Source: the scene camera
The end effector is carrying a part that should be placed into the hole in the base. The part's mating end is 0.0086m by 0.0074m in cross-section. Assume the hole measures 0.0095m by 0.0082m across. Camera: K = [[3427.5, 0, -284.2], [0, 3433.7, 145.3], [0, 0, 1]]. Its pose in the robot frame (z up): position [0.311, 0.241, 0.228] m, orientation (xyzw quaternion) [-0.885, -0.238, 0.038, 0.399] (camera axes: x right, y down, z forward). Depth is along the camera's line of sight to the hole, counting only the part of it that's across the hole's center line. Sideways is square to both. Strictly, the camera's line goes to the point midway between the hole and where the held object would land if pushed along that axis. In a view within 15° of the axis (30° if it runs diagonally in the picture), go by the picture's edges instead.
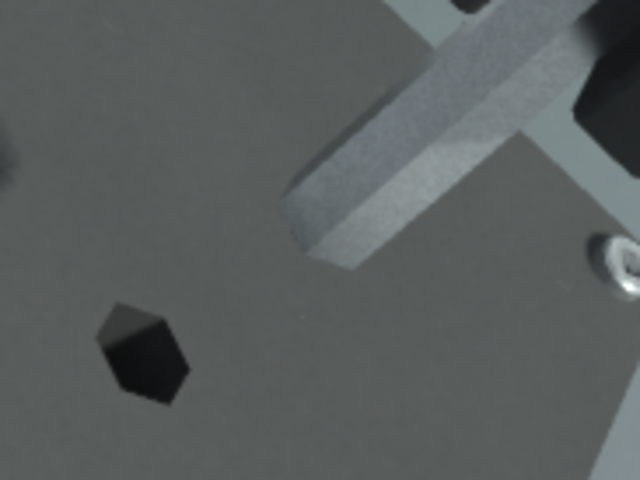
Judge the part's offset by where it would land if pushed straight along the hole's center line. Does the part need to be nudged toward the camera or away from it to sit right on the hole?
Away from it
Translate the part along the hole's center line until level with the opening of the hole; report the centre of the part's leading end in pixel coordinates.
[125, 365]
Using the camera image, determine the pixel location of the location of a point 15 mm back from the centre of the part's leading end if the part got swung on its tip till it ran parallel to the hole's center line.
[453, 128]
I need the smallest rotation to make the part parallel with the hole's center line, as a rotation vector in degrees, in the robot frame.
[0, 4, 0]
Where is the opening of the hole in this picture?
[143, 353]
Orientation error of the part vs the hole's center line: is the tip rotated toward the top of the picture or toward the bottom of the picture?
Down
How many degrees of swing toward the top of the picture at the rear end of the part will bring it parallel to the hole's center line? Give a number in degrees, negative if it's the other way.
-4
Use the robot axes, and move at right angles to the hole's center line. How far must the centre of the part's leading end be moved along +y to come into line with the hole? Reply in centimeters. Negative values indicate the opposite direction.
0.2
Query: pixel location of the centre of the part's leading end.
[320, 224]
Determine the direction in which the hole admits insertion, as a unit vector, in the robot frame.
[-0.45, 0.00, -0.89]
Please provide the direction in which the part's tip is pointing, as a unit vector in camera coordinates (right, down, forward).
[-0.46, 0.52, 0.72]
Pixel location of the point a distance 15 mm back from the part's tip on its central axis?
[442, 117]
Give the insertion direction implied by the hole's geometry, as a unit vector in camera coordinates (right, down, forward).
[-0.51, 0.47, 0.72]
